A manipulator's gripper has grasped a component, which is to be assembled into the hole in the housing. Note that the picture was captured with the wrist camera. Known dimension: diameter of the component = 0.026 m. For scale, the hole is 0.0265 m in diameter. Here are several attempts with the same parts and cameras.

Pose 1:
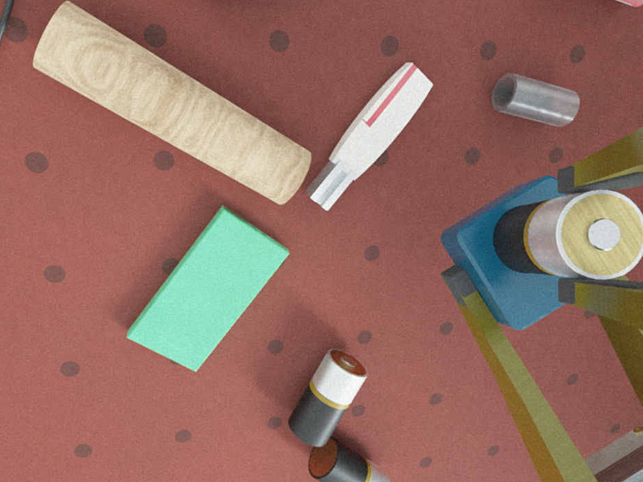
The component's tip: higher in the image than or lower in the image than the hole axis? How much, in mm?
0.0 mm

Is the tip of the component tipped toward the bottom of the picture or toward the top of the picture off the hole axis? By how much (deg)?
0°

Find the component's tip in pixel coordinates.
(527, 238)

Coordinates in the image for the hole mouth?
(527, 239)

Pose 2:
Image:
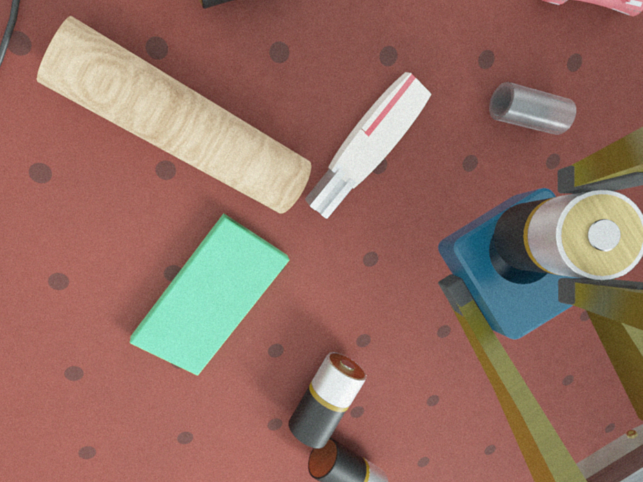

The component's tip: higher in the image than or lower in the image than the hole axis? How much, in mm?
higher, 5.5 mm

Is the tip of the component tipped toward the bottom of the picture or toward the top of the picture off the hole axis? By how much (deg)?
up, 1°

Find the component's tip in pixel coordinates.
(527, 236)

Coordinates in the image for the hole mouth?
(522, 250)
